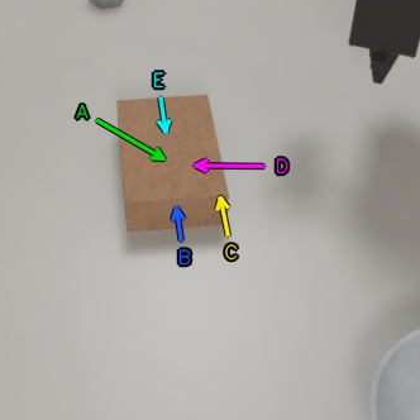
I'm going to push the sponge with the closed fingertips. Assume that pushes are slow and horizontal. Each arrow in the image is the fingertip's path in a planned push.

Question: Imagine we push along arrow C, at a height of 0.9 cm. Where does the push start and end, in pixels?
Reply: From (227, 234) to (220, 198)

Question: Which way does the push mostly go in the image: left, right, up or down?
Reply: up

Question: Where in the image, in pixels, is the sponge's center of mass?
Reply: (169, 159)

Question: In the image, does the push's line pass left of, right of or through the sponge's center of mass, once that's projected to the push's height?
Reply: Right of it

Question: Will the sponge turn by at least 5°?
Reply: Yes
